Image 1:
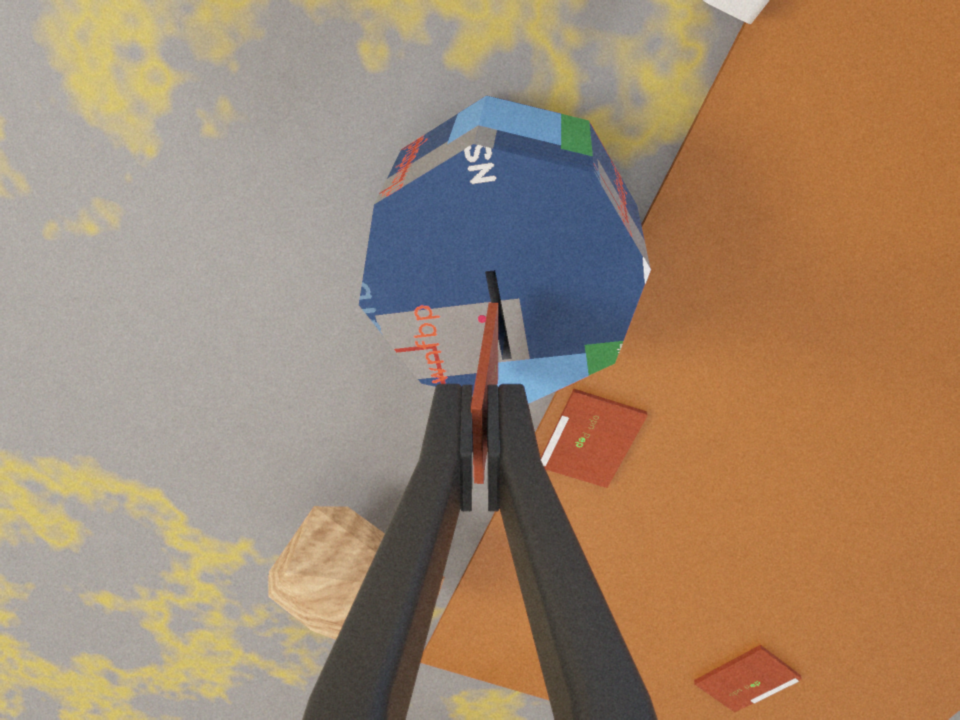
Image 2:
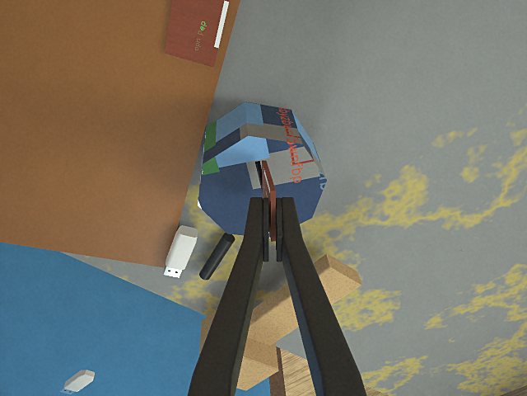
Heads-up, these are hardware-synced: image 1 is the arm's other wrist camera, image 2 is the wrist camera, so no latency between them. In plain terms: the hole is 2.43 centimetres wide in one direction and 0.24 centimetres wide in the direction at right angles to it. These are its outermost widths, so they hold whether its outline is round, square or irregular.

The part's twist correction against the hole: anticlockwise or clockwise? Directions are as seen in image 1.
The twist correction is anticlockwise.
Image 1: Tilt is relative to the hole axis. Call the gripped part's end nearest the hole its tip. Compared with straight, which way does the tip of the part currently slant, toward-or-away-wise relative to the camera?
Toward the camera
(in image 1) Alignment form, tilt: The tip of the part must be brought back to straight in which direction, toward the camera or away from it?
The tip must be brought back 11° away from the camera.
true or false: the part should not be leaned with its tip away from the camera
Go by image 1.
false
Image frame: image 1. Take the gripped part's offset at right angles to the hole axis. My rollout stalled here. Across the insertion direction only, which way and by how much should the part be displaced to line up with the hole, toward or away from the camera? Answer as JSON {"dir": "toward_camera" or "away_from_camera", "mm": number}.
{"dir": "toward_camera", "mm": 3.3}
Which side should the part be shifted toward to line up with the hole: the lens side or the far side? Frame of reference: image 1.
the lens side
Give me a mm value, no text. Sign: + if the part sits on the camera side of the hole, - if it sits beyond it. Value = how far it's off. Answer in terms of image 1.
-3.3
